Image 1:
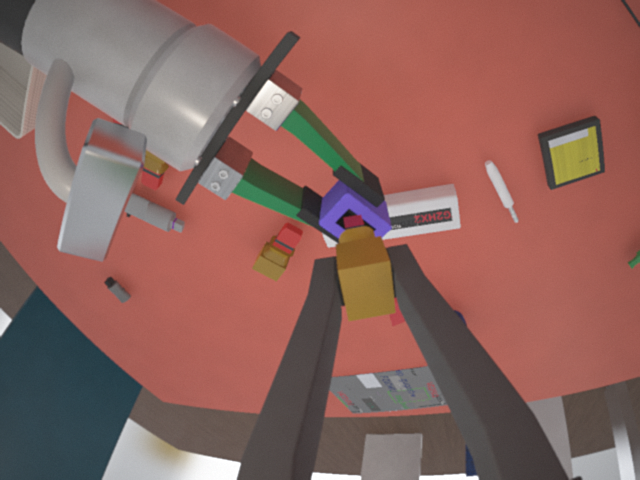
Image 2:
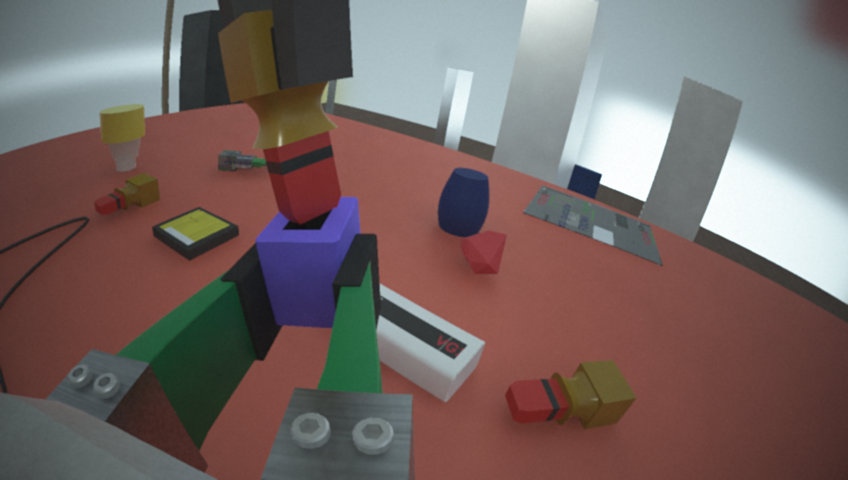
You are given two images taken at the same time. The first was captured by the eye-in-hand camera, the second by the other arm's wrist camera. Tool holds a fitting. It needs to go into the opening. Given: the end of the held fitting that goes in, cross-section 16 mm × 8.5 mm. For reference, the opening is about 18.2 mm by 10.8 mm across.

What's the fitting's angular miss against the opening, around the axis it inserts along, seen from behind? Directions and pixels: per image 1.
40 degrees clockwise

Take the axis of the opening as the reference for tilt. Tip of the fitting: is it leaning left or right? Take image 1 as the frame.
Left.

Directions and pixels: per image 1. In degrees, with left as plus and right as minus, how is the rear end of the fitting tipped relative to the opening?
-5°

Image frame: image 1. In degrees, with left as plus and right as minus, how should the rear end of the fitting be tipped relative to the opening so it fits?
+5°

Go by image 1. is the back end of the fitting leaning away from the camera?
no

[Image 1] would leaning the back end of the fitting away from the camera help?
yes

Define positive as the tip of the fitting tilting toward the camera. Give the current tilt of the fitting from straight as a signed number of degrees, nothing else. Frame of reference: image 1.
-5
